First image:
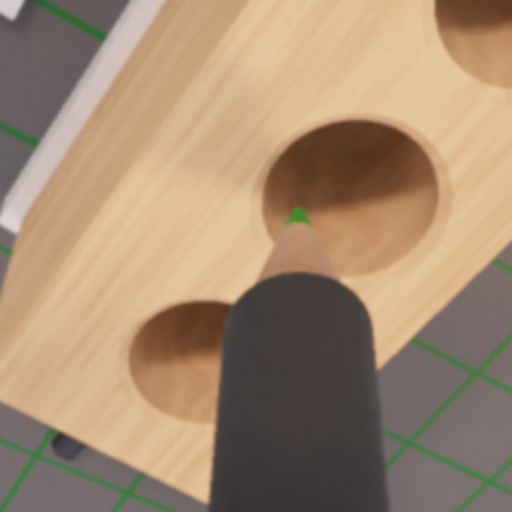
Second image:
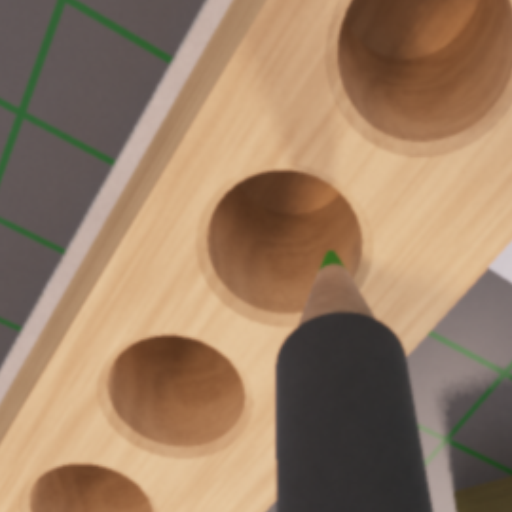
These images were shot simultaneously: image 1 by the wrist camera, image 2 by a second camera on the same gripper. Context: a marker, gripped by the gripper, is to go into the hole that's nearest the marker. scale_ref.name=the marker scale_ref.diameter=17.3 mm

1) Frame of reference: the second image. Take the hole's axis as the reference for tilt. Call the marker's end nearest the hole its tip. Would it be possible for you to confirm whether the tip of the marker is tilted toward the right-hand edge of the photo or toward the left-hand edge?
It is tilted toward the left-hand edge.
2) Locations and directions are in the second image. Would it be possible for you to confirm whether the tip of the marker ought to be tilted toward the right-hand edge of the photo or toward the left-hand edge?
It ought to be tilted toward the right-hand edge.
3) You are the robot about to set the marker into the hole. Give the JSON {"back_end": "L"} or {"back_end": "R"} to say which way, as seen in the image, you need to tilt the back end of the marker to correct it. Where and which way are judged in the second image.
{"back_end": "L"}
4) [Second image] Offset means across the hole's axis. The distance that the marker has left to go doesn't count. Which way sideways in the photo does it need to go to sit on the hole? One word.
left
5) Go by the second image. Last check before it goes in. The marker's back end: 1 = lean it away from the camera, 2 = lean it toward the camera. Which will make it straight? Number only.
2
